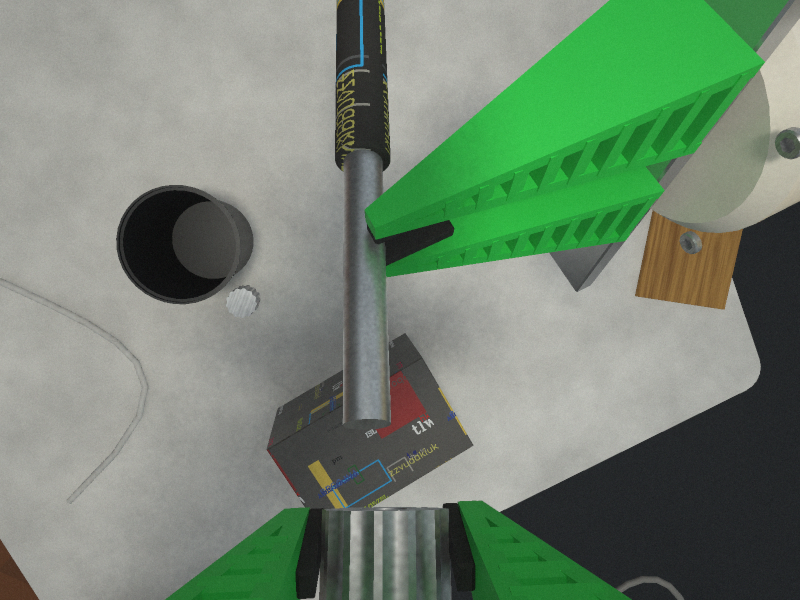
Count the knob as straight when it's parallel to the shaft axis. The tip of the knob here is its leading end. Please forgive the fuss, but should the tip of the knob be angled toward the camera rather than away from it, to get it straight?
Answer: No
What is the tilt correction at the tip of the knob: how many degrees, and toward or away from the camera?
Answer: 6° away from the camera
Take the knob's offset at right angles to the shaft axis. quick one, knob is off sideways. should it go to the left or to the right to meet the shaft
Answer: to the left
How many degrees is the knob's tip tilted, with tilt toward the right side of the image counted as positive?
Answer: 2°
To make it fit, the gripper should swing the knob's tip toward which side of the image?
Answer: Left
